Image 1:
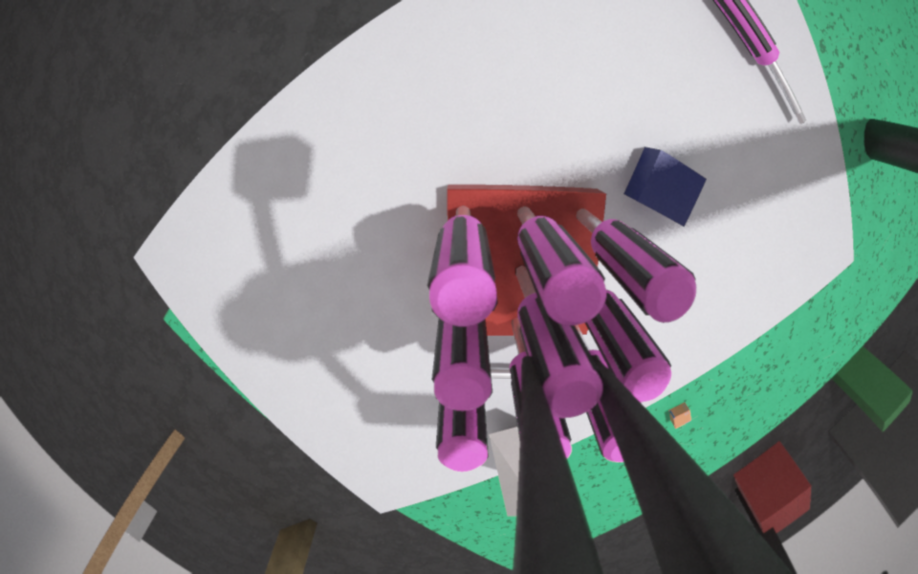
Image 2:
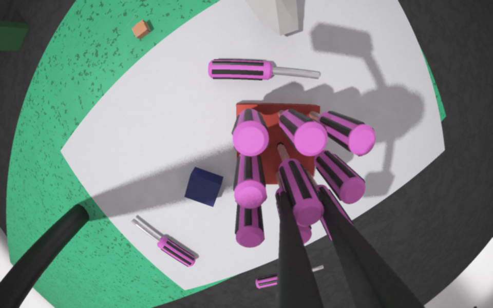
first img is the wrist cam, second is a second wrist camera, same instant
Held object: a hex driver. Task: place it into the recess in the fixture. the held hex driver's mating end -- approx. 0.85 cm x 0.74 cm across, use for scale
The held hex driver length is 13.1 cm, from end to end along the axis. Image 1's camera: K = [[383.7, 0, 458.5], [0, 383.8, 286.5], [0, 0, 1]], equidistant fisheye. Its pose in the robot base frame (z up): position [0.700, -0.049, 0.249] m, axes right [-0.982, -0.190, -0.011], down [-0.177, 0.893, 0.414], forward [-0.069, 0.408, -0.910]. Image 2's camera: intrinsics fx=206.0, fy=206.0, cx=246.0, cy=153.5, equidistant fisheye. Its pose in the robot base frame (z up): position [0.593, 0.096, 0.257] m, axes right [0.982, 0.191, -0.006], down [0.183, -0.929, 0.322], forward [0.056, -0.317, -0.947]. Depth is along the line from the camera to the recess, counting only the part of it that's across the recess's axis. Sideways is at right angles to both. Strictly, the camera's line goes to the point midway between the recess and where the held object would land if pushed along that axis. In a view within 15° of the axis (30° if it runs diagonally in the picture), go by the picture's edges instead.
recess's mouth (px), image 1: (521, 271)
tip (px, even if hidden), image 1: (521, 271)
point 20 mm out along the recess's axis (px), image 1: (525, 283)
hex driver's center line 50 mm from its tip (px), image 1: (535, 303)
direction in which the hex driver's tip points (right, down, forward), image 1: [0.01, -0.37, 0.93]
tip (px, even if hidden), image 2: (280, 147)
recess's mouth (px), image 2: (280, 145)
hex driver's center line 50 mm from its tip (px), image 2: (288, 164)
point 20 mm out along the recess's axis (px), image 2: (283, 150)
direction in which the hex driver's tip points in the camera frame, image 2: [0.01, -0.37, 0.93]
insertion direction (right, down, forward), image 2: [0.01, -0.32, 0.95]
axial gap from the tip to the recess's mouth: 3.0 mm
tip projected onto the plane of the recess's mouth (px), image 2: (280, 146)
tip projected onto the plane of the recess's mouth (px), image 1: (521, 269)
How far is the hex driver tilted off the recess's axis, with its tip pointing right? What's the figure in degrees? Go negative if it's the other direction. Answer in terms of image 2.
2
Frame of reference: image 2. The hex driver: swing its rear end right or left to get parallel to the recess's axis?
right
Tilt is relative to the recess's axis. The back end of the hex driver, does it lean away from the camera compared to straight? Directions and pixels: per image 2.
Yes
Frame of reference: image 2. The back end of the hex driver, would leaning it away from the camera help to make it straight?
No
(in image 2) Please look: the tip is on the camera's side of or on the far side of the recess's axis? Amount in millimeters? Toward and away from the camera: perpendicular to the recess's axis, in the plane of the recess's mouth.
far side, 1.0 mm
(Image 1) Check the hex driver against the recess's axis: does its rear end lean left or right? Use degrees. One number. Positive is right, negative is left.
1
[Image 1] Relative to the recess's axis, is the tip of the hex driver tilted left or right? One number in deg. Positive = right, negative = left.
-1
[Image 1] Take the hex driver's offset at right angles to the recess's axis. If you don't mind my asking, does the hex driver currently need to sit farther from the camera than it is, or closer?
farther
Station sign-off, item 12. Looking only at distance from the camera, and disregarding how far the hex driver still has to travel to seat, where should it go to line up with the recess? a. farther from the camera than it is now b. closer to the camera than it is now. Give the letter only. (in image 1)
a
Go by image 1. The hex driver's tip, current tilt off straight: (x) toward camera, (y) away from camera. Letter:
y
